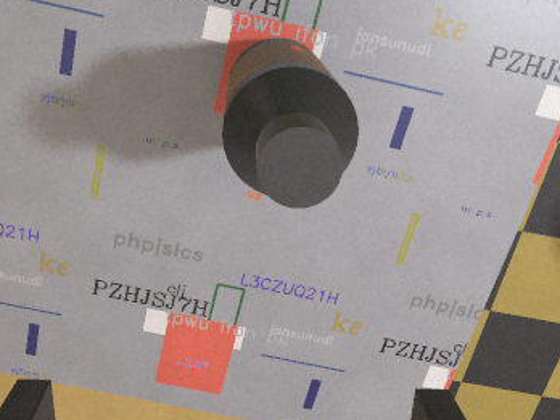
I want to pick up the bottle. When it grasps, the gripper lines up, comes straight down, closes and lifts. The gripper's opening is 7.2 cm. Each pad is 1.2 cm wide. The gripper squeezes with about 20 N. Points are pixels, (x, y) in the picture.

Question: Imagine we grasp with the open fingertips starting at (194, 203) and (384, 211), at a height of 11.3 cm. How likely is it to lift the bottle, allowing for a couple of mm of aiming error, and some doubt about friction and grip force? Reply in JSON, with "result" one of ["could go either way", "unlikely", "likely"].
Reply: {"result": "unlikely"}
